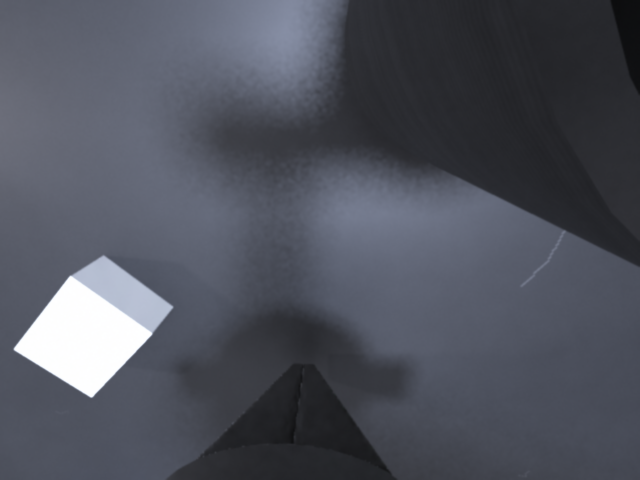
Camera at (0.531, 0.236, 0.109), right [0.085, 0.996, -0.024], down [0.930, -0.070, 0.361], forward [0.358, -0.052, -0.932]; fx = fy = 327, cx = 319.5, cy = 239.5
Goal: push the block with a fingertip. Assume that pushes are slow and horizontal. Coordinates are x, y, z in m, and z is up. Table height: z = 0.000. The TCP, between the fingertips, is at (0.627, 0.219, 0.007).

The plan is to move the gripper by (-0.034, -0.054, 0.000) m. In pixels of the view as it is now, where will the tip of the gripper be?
(148, 310)

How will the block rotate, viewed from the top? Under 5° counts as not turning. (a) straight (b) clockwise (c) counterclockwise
c
